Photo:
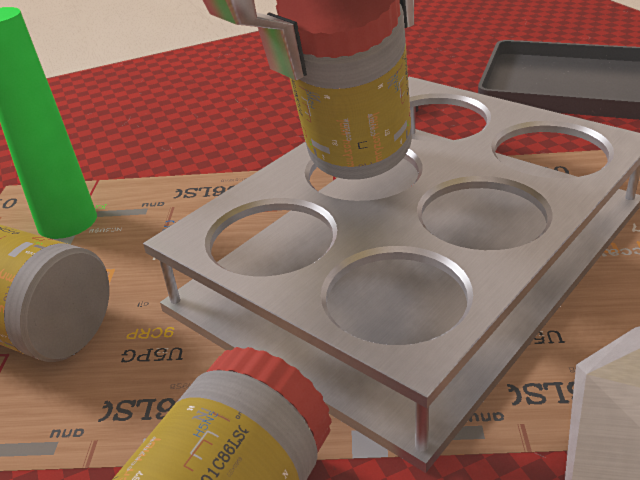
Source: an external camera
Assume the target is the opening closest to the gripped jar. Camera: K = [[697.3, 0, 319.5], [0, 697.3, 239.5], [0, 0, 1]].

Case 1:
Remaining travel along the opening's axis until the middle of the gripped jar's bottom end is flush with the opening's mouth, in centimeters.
1.48 cm
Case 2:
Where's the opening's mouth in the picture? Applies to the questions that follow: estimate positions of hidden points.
(363, 168)
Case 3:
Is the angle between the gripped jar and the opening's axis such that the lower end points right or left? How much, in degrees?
right, 4°
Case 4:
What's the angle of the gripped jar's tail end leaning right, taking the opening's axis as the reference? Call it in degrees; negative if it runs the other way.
-4
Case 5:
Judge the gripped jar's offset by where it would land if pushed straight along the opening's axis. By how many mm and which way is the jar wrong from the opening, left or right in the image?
1.3 mm left
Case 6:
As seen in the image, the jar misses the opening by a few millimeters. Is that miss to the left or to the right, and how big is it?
To the left, 1.3 mm
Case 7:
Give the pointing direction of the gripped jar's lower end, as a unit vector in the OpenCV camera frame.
[0.15, 0.58, 0.80]
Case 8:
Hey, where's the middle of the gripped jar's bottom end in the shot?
(359, 141)
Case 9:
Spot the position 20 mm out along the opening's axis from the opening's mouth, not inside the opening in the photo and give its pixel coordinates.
(361, 134)
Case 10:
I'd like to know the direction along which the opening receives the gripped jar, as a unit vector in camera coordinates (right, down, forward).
[0.08, 0.80, 0.59]
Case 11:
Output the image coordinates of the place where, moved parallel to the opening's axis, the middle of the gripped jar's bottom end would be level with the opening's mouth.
(360, 166)
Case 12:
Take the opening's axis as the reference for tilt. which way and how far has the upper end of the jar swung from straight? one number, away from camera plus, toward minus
-18°
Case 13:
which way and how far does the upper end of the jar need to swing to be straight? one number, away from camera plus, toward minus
+18°
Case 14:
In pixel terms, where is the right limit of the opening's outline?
(418, 165)
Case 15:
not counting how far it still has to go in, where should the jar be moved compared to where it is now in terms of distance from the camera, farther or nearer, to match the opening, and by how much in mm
nearer, 1.6 mm
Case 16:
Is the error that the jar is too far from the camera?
Yes
